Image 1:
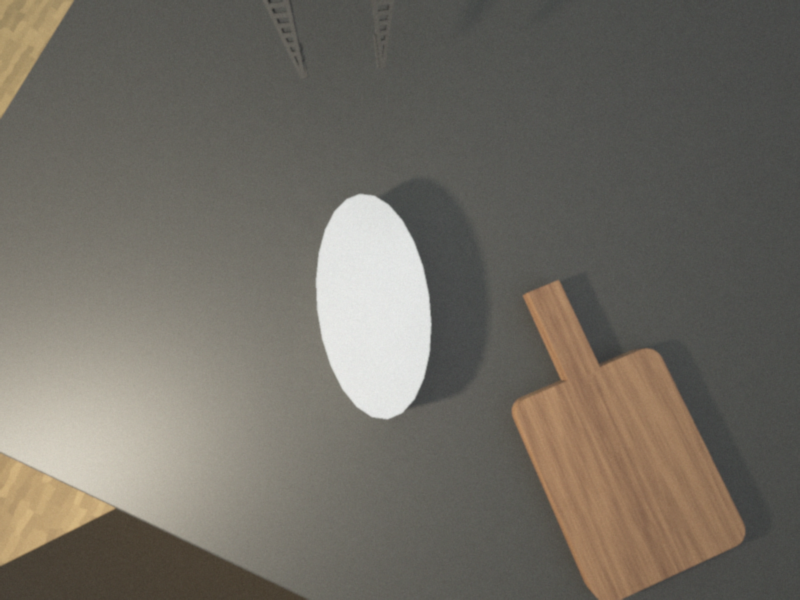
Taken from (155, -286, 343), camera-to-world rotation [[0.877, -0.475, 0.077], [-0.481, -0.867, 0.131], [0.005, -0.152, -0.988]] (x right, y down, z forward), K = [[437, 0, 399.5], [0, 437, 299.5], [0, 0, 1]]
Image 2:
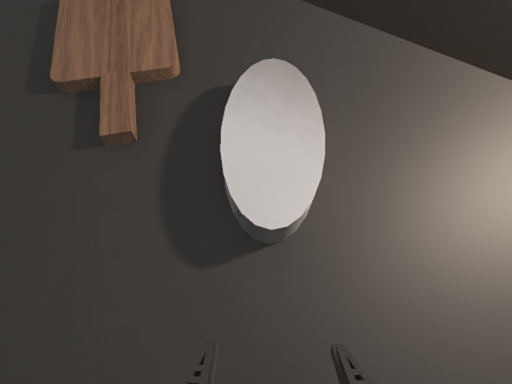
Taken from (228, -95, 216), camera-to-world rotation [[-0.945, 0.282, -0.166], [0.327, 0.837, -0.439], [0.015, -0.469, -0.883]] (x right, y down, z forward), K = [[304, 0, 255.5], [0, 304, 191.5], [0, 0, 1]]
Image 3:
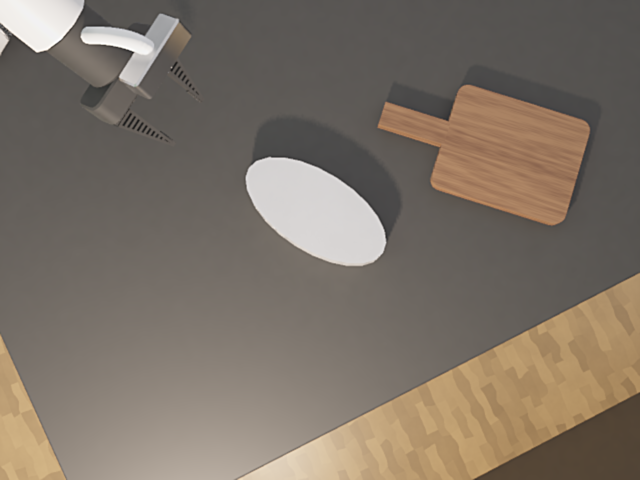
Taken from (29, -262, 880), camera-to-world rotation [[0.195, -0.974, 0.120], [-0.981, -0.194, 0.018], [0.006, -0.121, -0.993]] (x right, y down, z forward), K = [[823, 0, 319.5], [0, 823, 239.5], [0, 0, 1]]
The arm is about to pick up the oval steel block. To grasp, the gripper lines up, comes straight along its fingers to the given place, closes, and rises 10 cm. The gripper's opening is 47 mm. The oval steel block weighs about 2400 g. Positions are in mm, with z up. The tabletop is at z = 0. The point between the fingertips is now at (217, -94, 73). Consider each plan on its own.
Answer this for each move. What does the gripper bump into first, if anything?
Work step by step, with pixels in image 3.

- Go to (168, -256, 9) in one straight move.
Path of the gripper's tip: (188, 122) to (334, 210)
Height above the table: 73 mm to 9 mm
After 122 mm, a finger hits the oval steel block at (301, 163).
Answer: The oval steel block

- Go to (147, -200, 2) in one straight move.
Path of the gripper's tip: (188, 122) to (280, 221)
Height above the table: 73 mm to 2 mm
After 89 mm, a finger hits the oval steel block at (257, 163).
Answer: The oval steel block
